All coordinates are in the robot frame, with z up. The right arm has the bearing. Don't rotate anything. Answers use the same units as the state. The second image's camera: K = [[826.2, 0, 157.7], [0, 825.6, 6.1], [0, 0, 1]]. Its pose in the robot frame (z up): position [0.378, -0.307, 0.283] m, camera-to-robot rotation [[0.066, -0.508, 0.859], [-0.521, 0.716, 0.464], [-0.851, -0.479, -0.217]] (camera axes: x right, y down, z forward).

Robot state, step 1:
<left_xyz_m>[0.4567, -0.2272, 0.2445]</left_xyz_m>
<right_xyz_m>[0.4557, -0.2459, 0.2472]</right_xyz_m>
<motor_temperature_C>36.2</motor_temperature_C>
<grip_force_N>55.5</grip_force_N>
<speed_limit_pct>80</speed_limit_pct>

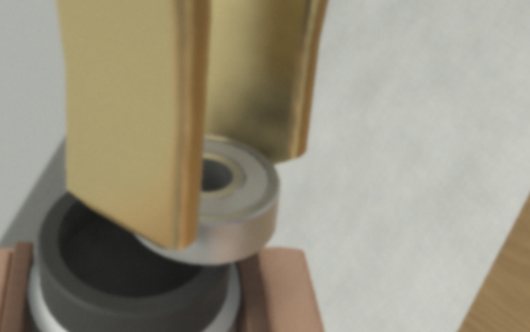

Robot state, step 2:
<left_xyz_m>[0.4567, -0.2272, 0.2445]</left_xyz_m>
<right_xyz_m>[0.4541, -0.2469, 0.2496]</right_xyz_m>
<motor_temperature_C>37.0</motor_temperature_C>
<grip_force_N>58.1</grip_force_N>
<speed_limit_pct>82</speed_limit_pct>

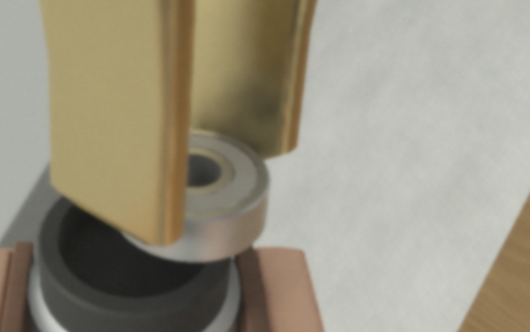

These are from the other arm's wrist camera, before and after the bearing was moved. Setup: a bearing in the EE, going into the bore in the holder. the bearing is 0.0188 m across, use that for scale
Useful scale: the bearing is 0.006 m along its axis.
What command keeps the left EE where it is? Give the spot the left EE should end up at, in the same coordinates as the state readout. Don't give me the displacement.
[0.4567, -0.2272, 0.2445]

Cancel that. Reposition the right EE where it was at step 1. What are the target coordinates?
[0.4557, -0.2459, 0.2472]

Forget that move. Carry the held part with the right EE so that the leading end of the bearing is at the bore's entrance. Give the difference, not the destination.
[-0.0016, 0.0061, 0.0040]
